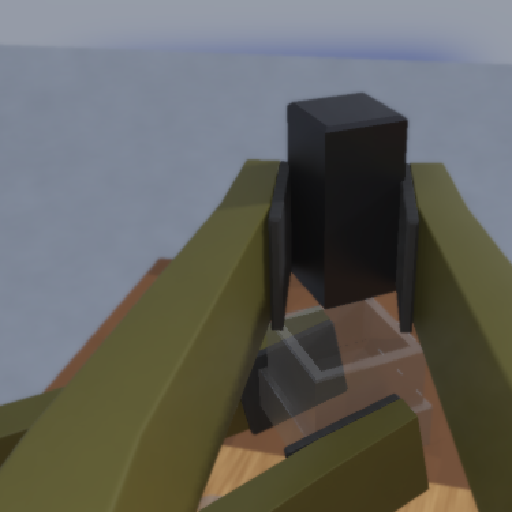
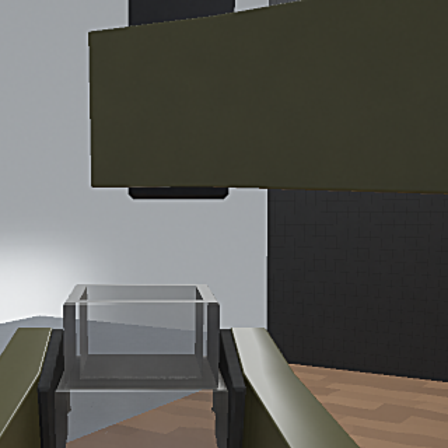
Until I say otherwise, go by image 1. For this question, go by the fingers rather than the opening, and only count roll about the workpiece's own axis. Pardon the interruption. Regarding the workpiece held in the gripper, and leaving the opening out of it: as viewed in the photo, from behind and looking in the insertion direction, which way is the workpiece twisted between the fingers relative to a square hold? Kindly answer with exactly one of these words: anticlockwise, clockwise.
anticlockwise
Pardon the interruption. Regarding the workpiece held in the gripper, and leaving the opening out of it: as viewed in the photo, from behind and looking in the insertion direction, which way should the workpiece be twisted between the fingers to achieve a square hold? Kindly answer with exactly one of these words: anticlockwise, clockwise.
clockwise
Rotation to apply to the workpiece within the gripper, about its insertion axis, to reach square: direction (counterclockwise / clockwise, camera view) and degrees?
clockwise, 27°
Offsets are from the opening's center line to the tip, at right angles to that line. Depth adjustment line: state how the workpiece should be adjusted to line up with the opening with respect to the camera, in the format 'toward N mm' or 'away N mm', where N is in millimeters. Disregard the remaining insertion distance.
away 6.5 mm
